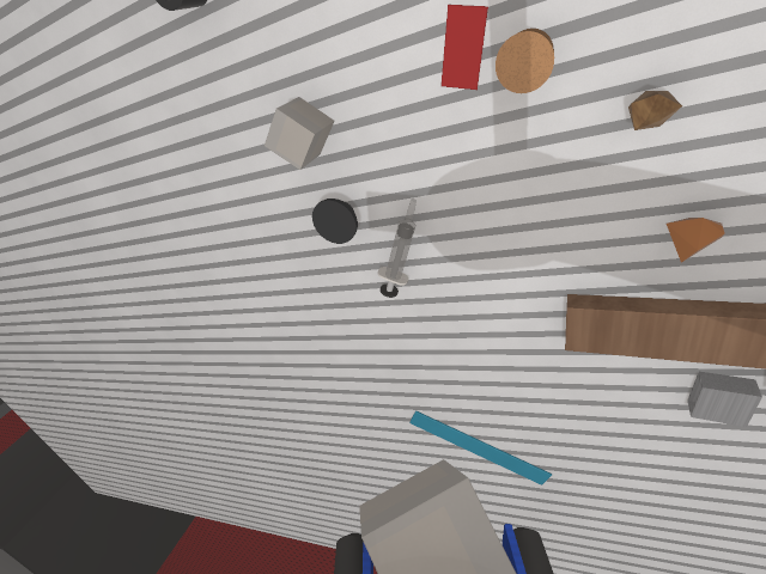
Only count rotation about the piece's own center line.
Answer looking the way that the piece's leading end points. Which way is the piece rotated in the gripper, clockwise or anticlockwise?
Anticlockwise
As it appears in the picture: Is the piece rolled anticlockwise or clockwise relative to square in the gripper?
Anticlockwise
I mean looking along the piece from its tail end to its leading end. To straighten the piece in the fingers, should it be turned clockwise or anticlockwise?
Clockwise
